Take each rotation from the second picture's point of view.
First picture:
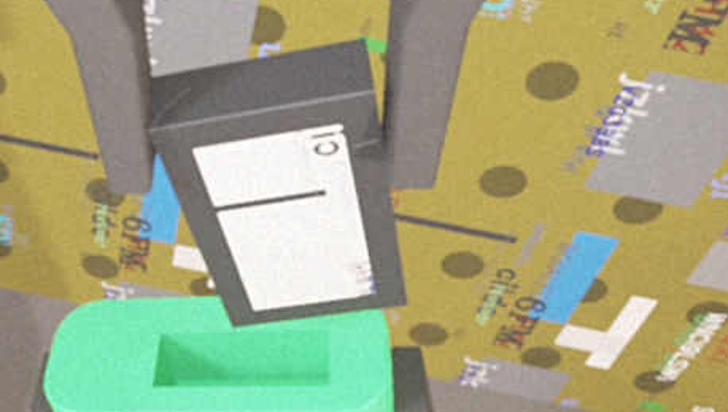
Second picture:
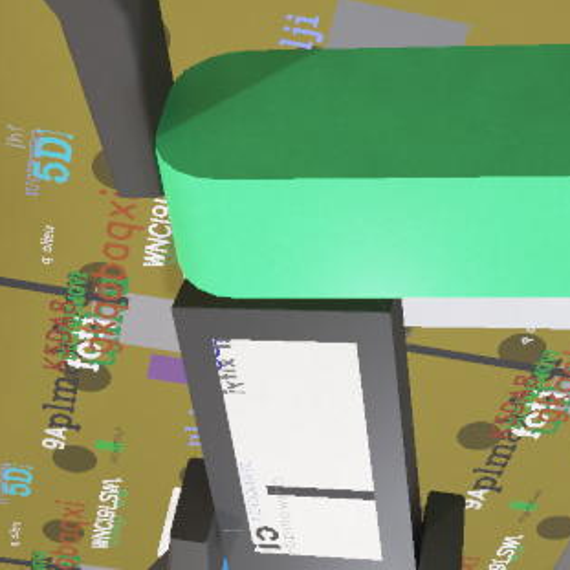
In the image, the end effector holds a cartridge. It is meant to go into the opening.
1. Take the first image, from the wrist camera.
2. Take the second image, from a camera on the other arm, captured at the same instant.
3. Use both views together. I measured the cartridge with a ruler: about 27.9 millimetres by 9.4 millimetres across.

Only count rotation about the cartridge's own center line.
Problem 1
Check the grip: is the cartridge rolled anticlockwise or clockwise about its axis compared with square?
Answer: clockwise
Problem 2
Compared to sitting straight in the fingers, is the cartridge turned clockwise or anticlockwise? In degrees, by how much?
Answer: clockwise, 3 degrees
